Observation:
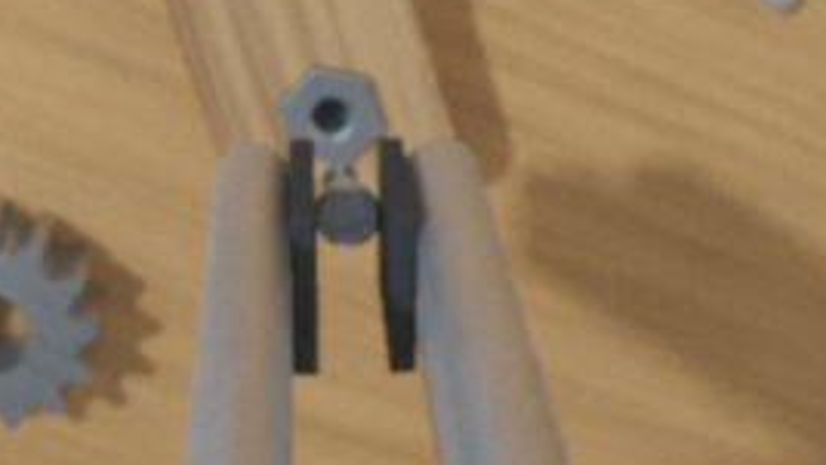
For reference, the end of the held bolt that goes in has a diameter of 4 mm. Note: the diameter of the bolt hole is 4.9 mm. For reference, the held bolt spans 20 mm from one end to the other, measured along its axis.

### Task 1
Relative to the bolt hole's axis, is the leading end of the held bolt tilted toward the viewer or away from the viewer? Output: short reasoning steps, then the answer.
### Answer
If it were straight, the held bolt would be seen about 22° from end-on
It's seen about 10° from end-on
Its rear end leans 22 - 10 = 12° toward the viewer, so its leading end points away from the viewer
Answer: away

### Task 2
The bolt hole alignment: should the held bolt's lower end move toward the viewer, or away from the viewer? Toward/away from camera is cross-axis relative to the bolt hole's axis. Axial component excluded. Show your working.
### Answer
Leading end at (339, 180), bolt hole at (330, 118)
Gap along the axis ≈ 25.4 mm
Pushed straight in, it lands at (332, 104)
Its miss has a component of 13.9 px toward the viewer
Scale that way ≈ 7.5 px/mm
Offset = 13.9 / 7.5 = 1.9 mm
Answer: away

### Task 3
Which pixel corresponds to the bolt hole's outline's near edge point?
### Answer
(329, 100)

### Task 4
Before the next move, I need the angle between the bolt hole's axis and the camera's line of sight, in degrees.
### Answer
20 degrees
